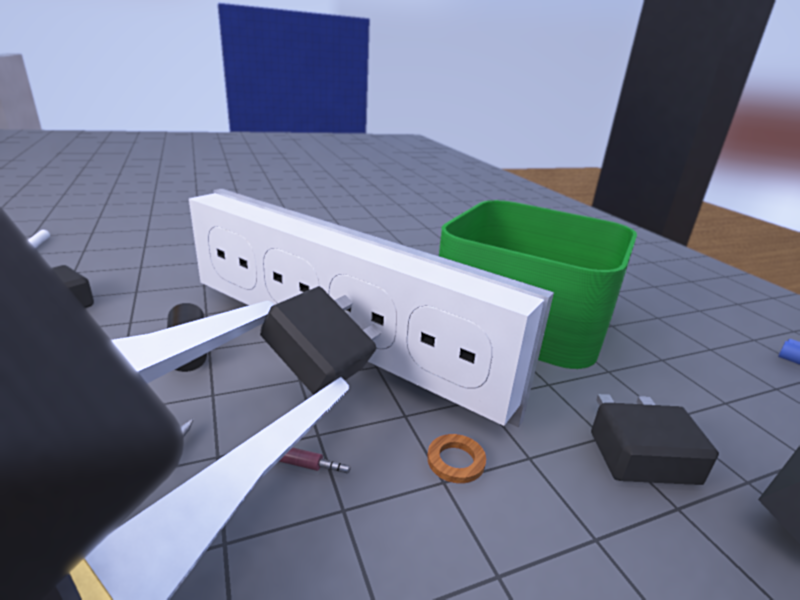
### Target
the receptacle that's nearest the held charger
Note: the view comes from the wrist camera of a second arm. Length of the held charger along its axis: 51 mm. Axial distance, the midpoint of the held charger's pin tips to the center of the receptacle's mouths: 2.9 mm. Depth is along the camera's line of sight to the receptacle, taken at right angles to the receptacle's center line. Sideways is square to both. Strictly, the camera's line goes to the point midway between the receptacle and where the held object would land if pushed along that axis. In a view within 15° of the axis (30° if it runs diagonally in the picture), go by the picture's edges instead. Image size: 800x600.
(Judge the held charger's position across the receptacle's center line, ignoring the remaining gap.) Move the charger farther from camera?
Yes

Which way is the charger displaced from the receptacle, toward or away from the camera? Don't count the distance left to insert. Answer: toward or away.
toward

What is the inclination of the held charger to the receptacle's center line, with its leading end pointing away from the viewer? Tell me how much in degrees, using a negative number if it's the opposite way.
2

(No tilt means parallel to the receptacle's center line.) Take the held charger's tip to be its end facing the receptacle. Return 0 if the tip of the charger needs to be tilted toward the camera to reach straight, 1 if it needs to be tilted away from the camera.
0

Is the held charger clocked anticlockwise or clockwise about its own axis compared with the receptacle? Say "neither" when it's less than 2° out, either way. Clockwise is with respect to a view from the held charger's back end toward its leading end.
clockwise

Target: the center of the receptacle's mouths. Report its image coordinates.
(361, 311)

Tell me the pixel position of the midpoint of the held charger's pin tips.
(362, 315)

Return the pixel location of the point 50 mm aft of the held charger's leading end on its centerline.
(292, 353)

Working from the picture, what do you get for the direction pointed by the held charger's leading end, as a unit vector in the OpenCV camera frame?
[0.55, -0.32, 0.77]

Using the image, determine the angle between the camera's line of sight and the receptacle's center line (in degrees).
47°

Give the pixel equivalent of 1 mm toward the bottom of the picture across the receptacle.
1.9

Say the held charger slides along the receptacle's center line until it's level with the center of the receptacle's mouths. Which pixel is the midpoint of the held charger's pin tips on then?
(365, 313)
